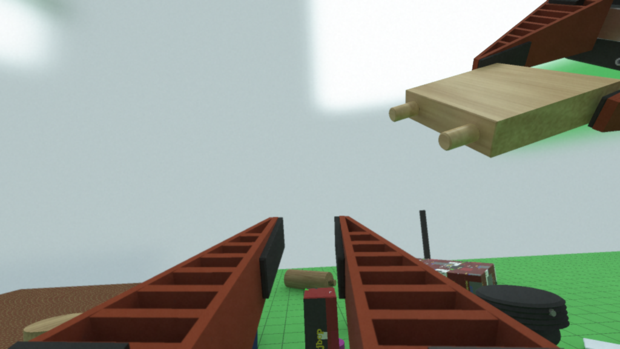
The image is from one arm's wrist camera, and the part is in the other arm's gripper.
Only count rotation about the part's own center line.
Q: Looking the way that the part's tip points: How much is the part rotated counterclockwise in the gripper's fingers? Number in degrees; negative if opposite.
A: -7
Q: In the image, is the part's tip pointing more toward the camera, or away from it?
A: toward
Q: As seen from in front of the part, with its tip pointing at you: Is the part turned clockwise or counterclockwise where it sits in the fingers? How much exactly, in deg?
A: counterclockwise, 7°
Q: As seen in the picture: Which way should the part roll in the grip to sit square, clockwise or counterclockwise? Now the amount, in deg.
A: clockwise, 7°
